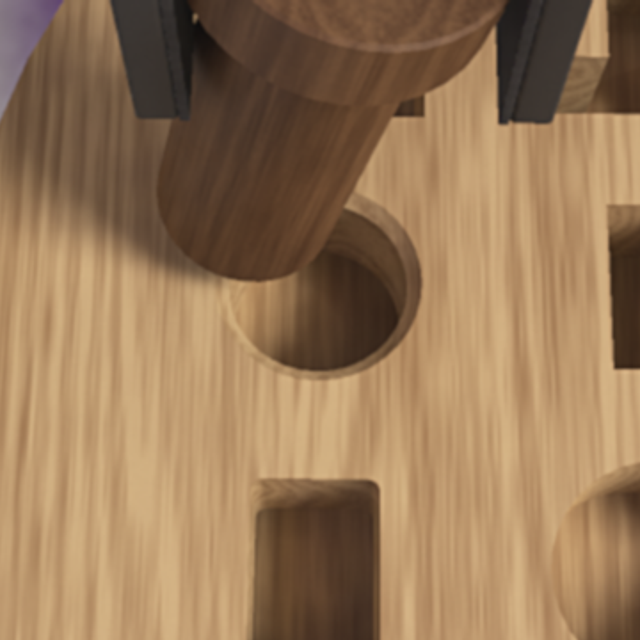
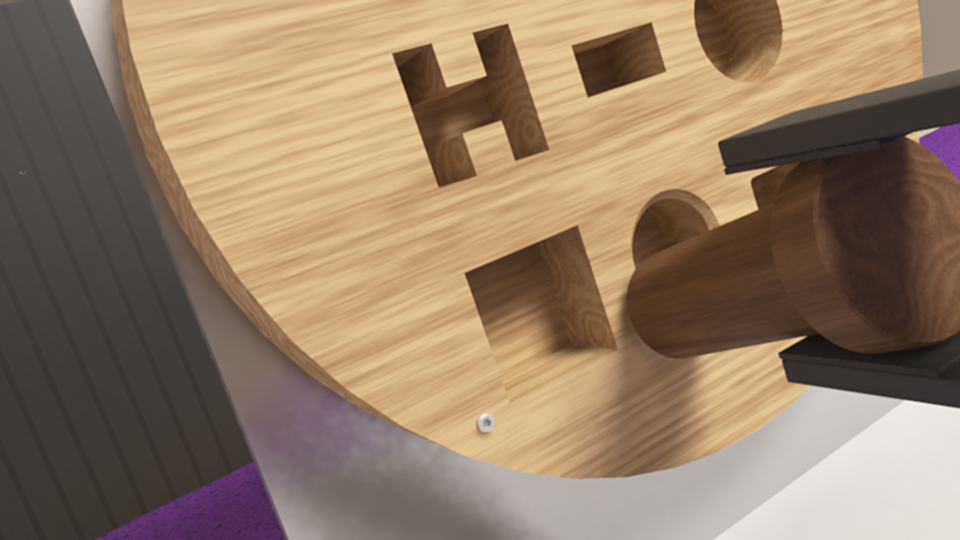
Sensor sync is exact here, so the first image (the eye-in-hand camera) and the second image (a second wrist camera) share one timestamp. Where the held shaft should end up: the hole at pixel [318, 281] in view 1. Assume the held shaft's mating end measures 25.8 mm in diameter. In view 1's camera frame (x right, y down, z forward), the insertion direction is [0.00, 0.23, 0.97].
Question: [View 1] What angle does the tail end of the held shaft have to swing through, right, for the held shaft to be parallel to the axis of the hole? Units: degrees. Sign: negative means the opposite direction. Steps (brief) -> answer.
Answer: Tip at (245, 203)
30 mm back along its center line: (288, 89)
If it were straight, that would be at (234, 97)
The difference has a component of 53.9 px right
At about 8.16 px/mm, that's 53.9 / 8.16 = 6.6 mm
Its tail end leans asin(6.6 / 30) = 13° that way, so its tip points left
=> -13
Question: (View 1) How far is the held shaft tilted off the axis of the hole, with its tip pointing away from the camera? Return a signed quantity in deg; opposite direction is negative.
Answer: -2
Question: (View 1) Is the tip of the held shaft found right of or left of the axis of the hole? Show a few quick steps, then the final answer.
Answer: Tip at (245, 203), hole at (318, 281)
Gap along the axis ≈ 3.6 mm
Pushed straight in, it lands at (246, 214)
Its miss has a component of 69.2 px left
Scale that way ≈ 6.88 px/mm
Offset = 69.2 / 6.88 = 10.1 mm
=> Left
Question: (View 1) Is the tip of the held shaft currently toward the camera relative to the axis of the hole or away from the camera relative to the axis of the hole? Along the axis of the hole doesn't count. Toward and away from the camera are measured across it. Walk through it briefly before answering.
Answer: View 1: tip at (245, 203), hole at (318, 281)
View 2: tip at (671, 305), hole at (679, 249)
Let g be the gap along the axis, d the offset away from view 1's camera, and s the offset to the right in view 1
s ≈ -10.1 mm
In view 1 it looks 10.9 mm out along the axis: 0.37 g + 0.93 d + 0.06 s = 10.9
In view 2 it looks -2.7 mm out along the axis: 0.67 g - 0.7 d - 0.25 s = -2.7
Solving: g = 3.6 mm, d = 10.9 mm
=> Away
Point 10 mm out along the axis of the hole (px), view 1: (318, 254)
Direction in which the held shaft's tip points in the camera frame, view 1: [-0.22, 0.27, 0.94]
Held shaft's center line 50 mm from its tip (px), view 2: (829, 257)
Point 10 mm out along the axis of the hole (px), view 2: (708, 247)
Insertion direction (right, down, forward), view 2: [-0.46, 0.03, 0.89]
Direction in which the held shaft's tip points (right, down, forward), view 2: [-0.33, 0.21, 0.92]
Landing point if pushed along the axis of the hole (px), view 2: (661, 305)
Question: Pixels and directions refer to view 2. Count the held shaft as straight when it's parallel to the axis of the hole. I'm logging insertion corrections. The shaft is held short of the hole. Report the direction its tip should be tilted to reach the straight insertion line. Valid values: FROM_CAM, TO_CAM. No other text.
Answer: TO_CAM
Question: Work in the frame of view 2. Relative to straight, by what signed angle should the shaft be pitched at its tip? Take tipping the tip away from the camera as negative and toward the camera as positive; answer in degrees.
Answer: +7°
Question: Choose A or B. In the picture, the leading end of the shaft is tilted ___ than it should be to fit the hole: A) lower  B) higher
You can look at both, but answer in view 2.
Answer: A
